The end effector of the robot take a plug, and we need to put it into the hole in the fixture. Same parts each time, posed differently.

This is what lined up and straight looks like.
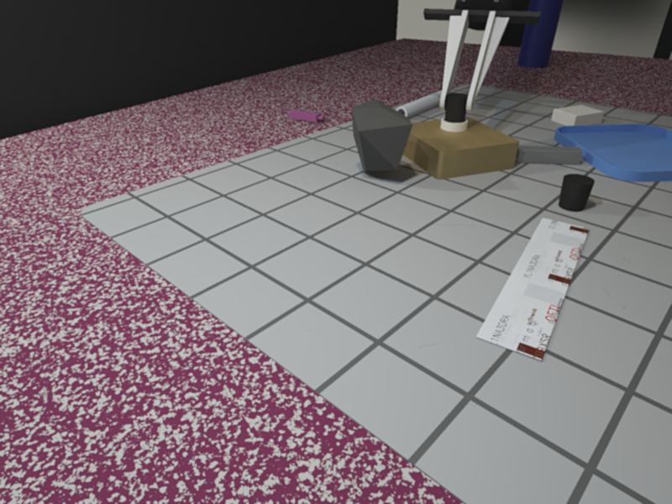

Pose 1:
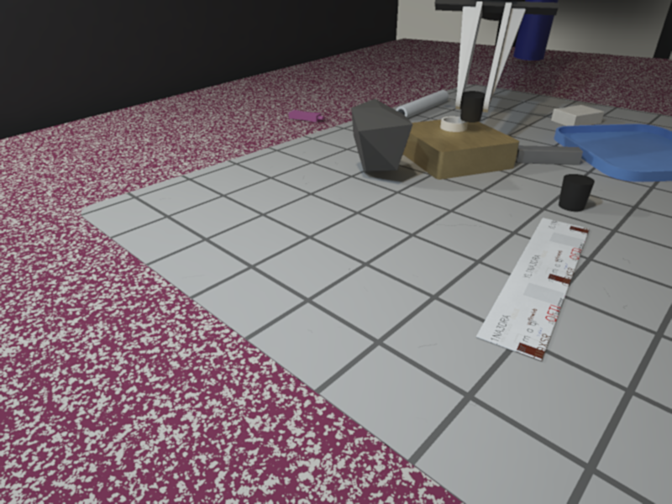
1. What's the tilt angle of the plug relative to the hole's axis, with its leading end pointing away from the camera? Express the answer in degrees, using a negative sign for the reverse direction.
+5
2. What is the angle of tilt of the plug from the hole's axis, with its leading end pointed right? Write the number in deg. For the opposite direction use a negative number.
0

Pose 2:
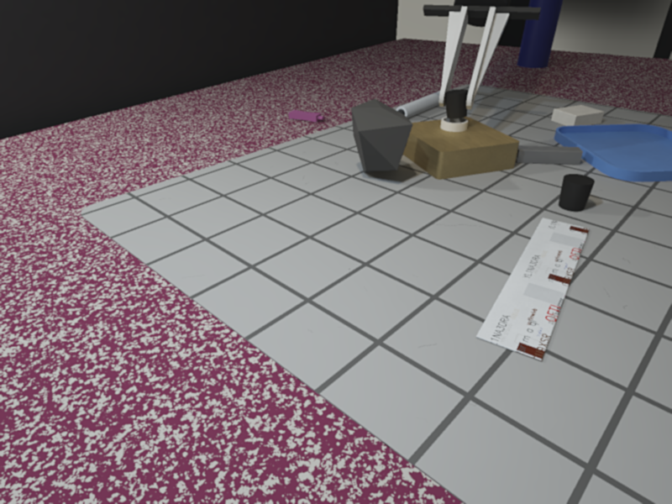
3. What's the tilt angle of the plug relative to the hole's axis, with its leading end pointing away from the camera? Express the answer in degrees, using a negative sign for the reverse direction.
-1
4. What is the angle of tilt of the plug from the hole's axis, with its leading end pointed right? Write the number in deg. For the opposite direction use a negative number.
+9

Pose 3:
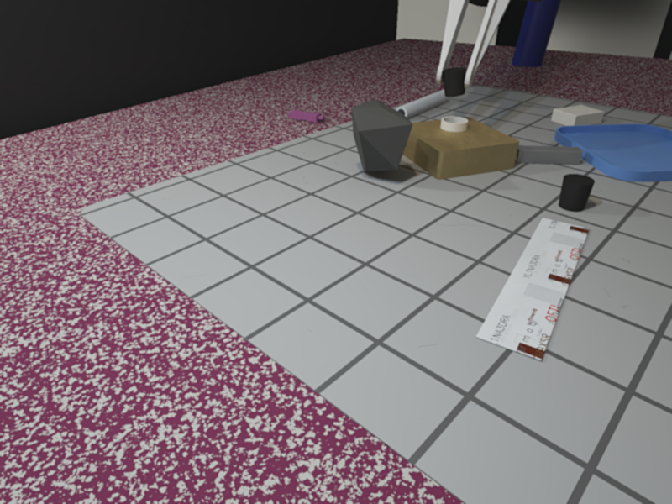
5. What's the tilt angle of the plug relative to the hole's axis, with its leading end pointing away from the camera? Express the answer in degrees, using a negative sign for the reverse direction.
-1
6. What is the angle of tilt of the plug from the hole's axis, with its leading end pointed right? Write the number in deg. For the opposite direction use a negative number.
+10

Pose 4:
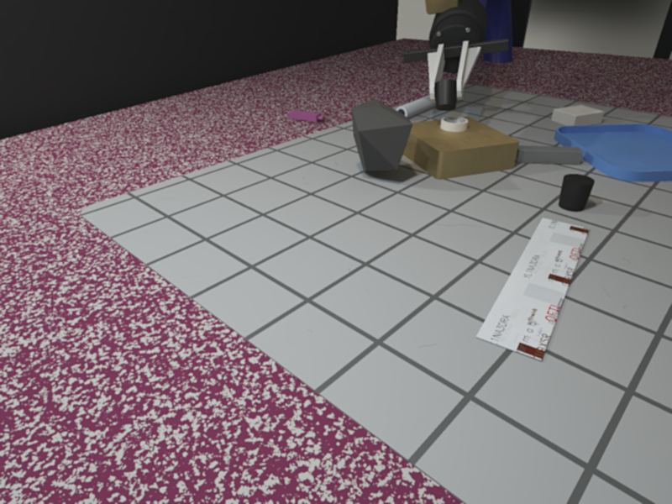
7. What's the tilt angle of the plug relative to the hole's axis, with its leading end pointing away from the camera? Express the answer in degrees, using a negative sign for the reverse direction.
-33
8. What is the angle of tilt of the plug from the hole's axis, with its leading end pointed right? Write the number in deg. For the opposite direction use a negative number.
+6

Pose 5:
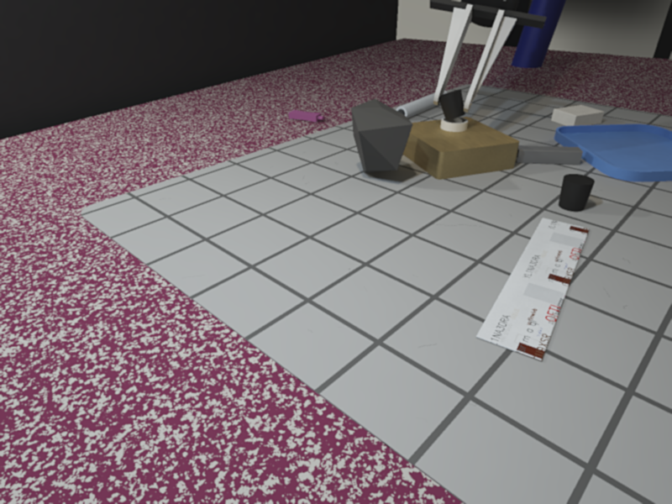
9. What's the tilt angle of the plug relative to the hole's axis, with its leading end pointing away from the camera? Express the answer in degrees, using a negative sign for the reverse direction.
-8
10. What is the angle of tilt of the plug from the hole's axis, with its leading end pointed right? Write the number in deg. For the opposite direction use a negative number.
+21
